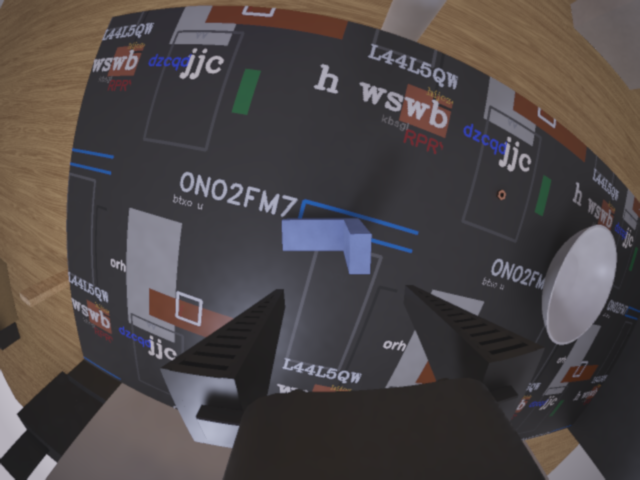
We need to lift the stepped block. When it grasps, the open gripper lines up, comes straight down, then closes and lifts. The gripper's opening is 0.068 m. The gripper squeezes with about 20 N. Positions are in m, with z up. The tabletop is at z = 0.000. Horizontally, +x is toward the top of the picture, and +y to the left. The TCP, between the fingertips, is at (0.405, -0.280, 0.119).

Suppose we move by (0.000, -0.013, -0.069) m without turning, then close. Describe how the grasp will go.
It's held firmly, and lifts cleanly.

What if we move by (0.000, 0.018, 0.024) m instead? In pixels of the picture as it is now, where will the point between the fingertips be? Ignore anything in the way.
(312, 318)

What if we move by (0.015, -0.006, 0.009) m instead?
(359, 278)

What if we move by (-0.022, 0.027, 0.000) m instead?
(297, 329)

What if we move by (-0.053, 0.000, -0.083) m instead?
(336, 310)
